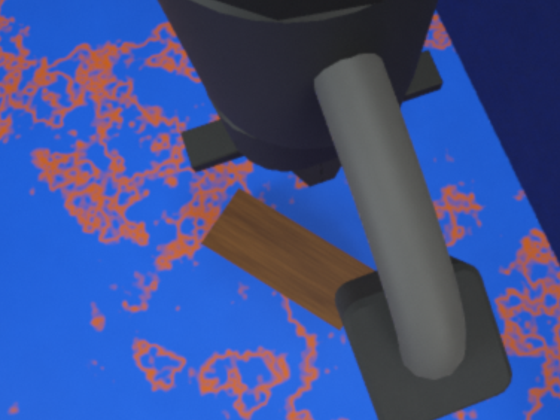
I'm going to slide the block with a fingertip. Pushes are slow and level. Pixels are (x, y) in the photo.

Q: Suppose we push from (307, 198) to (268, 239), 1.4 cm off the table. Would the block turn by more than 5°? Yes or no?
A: Yes
